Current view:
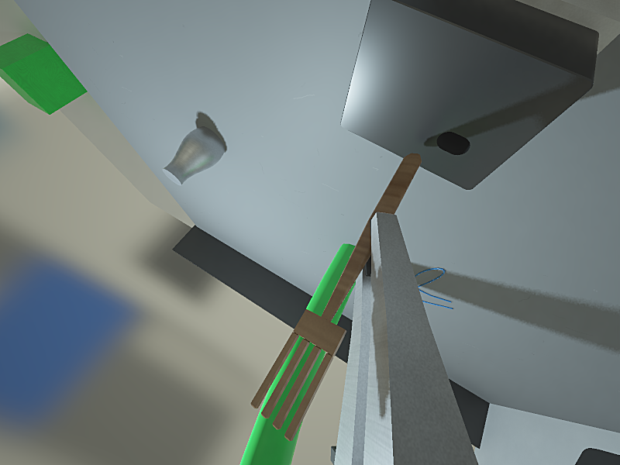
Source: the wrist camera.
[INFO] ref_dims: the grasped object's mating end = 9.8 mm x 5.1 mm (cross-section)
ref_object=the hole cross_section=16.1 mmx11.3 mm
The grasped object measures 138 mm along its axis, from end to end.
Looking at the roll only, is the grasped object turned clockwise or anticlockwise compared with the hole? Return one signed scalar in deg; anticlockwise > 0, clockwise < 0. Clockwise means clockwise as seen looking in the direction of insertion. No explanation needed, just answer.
28
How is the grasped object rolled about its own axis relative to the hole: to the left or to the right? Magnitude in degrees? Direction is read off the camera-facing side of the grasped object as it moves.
28° left
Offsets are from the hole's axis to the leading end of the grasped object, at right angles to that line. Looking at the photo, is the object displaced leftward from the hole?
Yes
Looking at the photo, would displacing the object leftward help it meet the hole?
No
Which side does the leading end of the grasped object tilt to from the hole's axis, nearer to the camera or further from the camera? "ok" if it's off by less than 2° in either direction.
ok
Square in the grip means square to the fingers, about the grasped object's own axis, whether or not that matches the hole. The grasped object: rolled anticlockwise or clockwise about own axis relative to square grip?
anticlockwise
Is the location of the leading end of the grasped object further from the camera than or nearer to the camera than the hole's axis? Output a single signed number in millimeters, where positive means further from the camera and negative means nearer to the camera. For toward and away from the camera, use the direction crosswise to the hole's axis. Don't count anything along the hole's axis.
9.1
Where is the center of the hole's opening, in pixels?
(452, 143)
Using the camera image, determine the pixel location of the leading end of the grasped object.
(414, 155)
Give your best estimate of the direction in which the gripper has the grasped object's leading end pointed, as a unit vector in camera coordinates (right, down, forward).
[0.51, -0.76, 0.39]
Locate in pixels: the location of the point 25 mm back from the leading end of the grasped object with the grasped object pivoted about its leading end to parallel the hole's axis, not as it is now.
(397, 187)
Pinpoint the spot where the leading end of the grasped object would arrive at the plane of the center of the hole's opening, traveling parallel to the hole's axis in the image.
(418, 148)
